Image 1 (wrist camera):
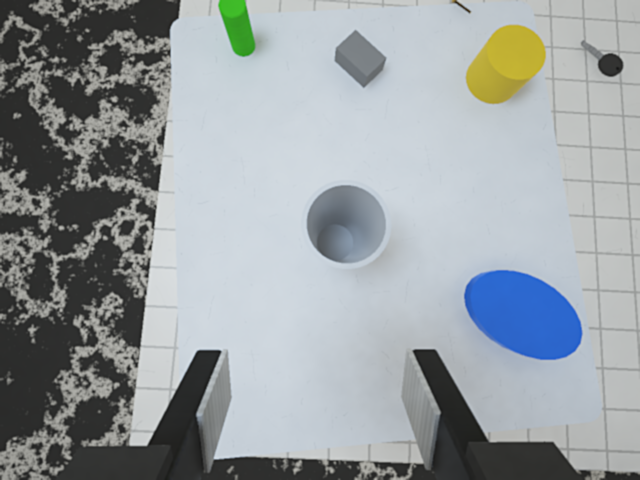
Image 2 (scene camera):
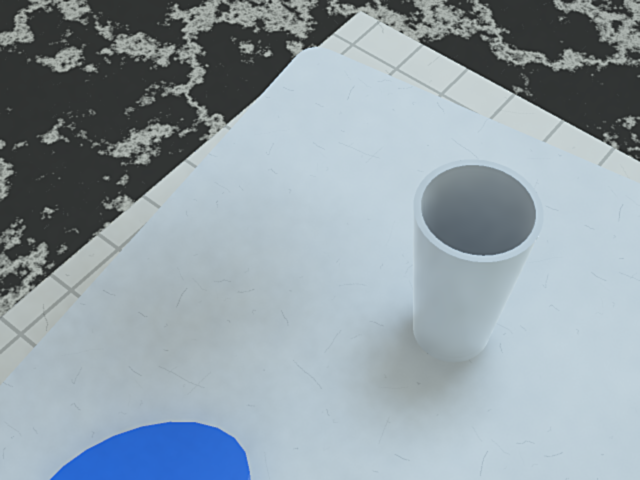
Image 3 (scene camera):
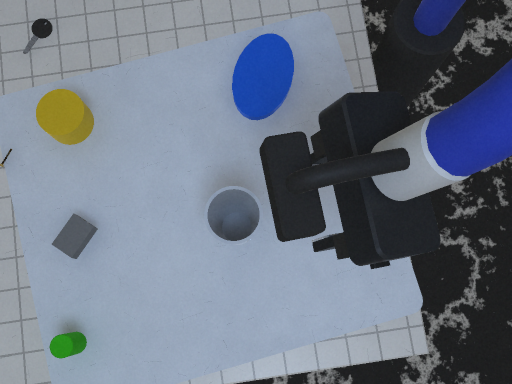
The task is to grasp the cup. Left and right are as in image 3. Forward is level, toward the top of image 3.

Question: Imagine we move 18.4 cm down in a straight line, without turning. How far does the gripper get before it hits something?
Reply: All the way
